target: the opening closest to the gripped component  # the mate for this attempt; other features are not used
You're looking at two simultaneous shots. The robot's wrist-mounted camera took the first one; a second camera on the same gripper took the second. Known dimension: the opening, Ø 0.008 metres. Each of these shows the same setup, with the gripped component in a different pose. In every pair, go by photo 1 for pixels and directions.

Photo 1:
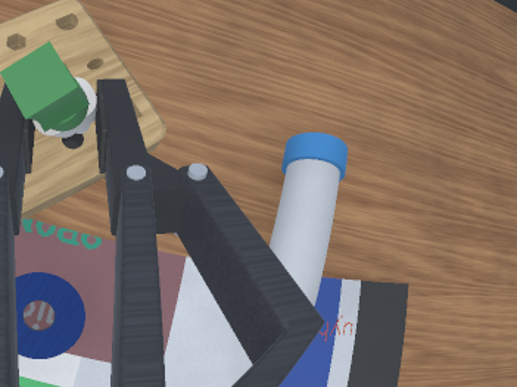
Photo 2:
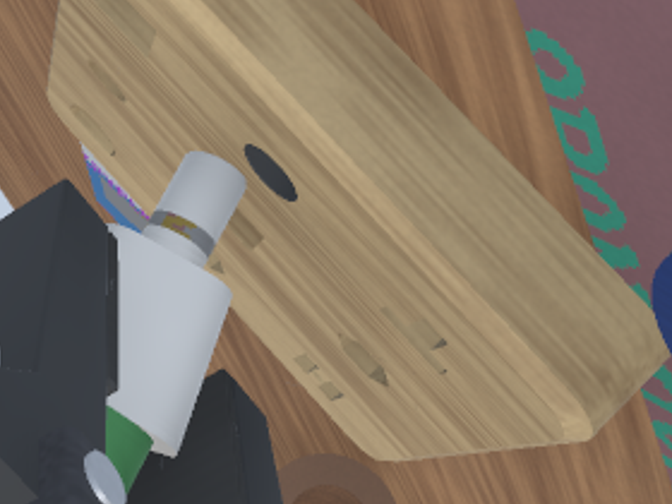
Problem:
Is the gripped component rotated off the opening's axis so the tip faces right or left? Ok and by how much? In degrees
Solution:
right, 12°
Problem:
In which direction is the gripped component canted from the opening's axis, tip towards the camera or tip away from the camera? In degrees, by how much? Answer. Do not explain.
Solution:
away, 15°

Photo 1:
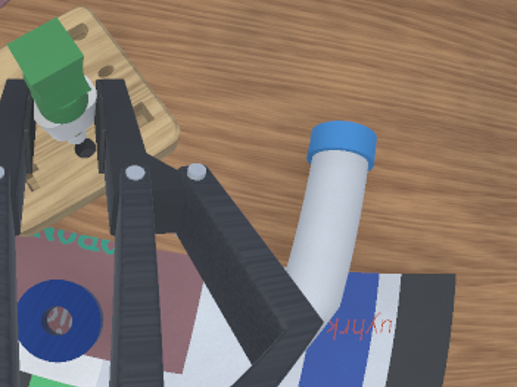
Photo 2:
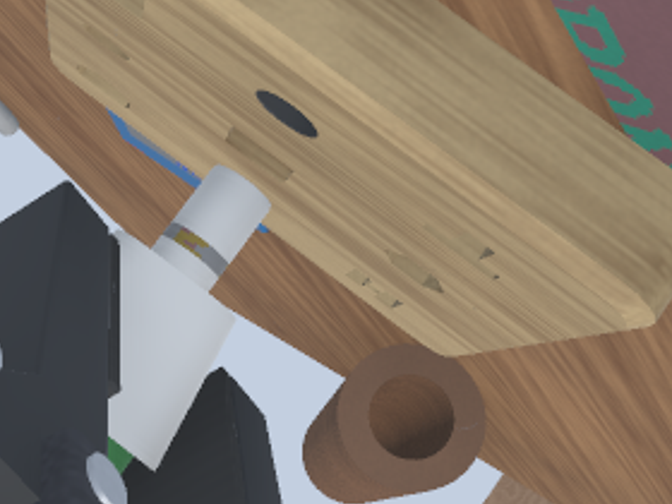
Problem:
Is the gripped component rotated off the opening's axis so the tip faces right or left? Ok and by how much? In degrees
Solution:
0°
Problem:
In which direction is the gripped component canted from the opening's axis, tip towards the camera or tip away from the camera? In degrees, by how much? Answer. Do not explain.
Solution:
0°
